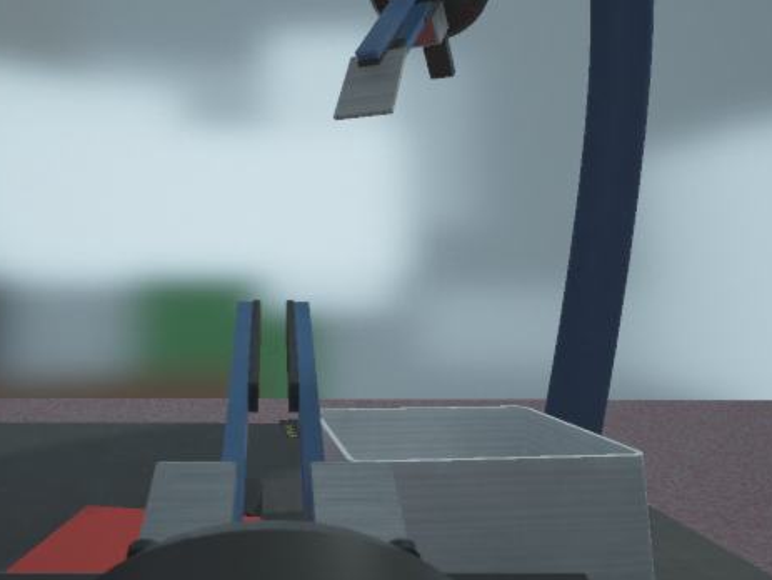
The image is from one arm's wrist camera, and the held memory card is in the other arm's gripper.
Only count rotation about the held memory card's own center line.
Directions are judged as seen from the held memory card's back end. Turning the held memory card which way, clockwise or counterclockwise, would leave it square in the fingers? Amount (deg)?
0°
